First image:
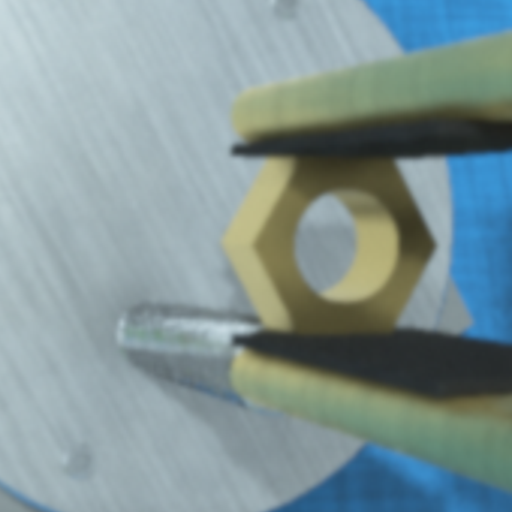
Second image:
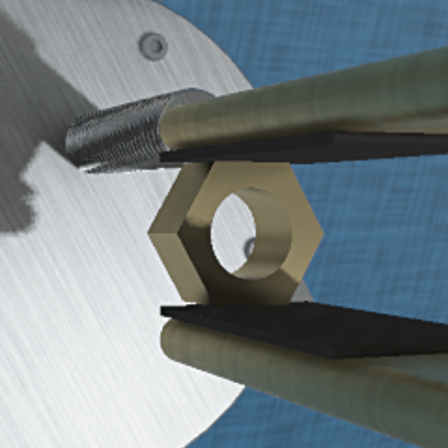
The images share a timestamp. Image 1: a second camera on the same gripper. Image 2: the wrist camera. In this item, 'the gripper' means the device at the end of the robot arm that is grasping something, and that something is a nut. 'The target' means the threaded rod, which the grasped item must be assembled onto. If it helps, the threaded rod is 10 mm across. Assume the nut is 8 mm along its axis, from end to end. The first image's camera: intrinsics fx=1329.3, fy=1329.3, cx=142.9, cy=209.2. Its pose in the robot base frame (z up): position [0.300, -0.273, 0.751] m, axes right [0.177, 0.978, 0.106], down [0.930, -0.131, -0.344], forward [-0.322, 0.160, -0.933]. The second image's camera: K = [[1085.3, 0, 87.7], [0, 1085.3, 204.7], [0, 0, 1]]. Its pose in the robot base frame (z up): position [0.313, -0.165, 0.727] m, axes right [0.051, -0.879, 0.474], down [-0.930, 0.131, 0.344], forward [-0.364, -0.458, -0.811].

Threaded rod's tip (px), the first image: (279, 369)
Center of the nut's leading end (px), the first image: (309, 242)
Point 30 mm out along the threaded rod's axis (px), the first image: (433, 411)
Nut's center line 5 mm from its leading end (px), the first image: (330, 244)
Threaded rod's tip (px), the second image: (196, 126)
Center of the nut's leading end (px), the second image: (217, 232)
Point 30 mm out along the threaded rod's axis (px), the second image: (321, 105)
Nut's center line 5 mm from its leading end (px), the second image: (237, 233)
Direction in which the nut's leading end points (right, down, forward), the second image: [-0.35, 0.01, 0.94]
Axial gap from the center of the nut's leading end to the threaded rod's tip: 6.6 mm
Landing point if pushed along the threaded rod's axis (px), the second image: (194, 231)
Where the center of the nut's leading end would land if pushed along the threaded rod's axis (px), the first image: (281, 240)
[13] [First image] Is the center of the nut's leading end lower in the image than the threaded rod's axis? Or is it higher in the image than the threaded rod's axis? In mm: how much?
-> 12.9 mm higher
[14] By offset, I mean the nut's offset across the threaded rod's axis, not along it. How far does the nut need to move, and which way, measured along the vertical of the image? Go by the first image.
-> 12.9 mm toward the bottom
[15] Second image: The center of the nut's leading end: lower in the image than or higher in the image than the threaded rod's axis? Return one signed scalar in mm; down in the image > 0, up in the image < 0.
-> 13.0
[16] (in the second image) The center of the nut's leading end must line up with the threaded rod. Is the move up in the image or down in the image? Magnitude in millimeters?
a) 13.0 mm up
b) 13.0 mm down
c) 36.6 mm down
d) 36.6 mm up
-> a
